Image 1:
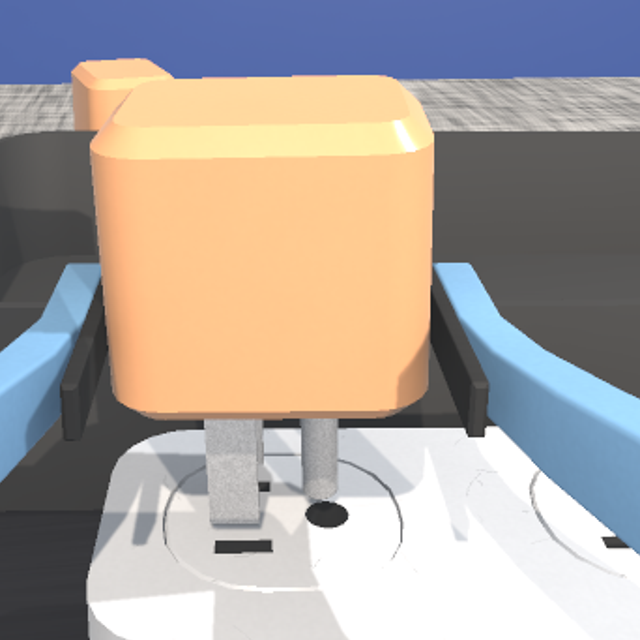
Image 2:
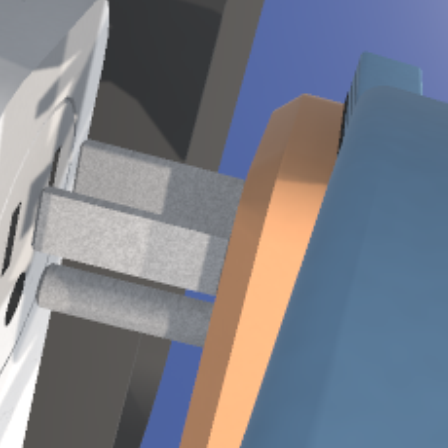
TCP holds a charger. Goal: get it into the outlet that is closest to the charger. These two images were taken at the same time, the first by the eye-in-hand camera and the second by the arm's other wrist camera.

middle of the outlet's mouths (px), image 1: [282, 514]
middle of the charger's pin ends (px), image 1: [276, 491]
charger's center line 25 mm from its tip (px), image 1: [270, 324]
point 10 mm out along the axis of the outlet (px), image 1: [283, 448]
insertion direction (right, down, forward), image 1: [-0.01, 0.96, 0.29]
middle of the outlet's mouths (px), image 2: [24, 251]
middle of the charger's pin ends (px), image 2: [50, 235]
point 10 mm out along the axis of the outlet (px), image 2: [123, 277]
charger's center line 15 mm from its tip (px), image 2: [194, 271]
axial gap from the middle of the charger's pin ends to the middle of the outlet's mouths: 1.6 mm
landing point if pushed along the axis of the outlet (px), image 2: [34, 230]
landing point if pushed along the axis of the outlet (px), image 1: [276, 501]
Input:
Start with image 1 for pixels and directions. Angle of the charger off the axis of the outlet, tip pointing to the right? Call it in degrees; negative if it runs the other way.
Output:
2
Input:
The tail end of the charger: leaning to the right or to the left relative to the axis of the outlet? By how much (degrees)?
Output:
left, 2°
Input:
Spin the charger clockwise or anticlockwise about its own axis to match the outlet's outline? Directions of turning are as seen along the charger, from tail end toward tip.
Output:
anticlockwise
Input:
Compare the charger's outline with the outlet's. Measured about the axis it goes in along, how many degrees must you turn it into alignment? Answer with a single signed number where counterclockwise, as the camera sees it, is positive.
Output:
+3 degrees
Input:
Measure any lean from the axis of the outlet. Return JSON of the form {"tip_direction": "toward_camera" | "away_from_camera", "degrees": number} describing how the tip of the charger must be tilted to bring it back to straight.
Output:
{"tip_direction": "toward_camera", "degrees": 2}
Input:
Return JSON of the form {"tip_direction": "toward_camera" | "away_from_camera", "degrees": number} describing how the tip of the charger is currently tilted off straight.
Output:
{"tip_direction": "away_from_camera", "degrees": 2}
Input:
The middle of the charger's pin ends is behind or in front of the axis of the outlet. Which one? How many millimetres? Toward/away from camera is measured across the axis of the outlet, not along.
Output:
behind, 2.8 mm
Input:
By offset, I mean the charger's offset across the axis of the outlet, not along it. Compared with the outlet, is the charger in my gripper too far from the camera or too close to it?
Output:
It's too far from the camera.
